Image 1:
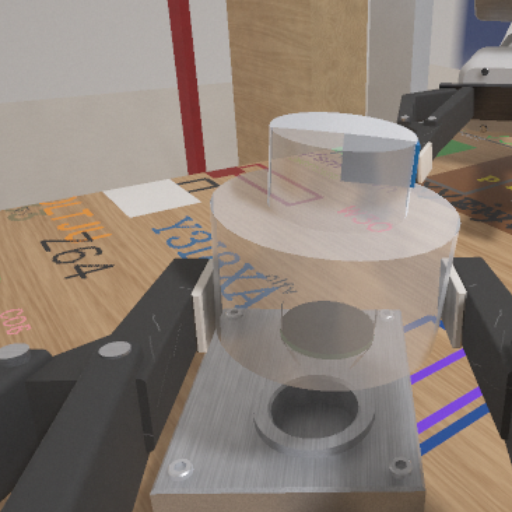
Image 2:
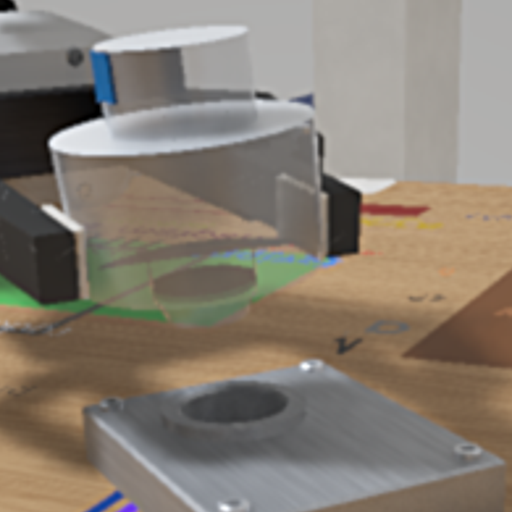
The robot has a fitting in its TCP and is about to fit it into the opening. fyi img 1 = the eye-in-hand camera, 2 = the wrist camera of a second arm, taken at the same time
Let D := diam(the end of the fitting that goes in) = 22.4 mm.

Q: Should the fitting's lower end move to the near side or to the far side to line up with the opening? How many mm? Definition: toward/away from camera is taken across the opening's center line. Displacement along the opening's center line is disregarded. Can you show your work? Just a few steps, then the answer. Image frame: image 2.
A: Image 2: leading end at (208, 315), opening at (233, 403)
Image 1: leading end at (325, 352), opening at (315, 404)
Let g be the gap along the axis, d the offset away from image 2's camera, and s the offset to the right in image 2
s ≈ -4.2 mm
In image 2 it looks 18.9 mm out along the axis: 0.94 g + 0.33 d = 18.9
In image 1 it looks 12.1 mm out along the axis: 0.75 g - 0.59 d + 0.31 s = 12.1
Solving: g = 19.4 mm, d = 2.0 mm
Final answer: near side, 2.0 mm

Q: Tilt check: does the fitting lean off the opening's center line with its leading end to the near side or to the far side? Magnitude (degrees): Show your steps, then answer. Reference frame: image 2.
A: If it were straight, the fitting would be seen about 75° from end-on
It's seen about 73° from end-on
Its tail end leans 75 - 73 = 2° to the near side, so its leading end points to the far side
Final answer: far side, 2°

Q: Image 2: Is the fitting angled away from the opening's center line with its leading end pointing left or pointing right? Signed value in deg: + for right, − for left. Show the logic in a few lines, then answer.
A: Leading end at (208, 315)
50 mm back along its center line: (174, 65)
If it were straight, that would be at (192, 63)
The difference has a component of 17.3 px left
At about 5.15 px/mm, that's 17.3 / 5.15 = 3.4 mm
Its tail end leans asin(3.4 / 50) = 4° that way, so its leading end points right
Final answer: 4
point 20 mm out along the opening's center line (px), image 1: (313, 341)
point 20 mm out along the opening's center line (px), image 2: (228, 314)
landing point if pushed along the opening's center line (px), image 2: (213, 402)
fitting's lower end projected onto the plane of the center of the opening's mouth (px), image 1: (326, 413)
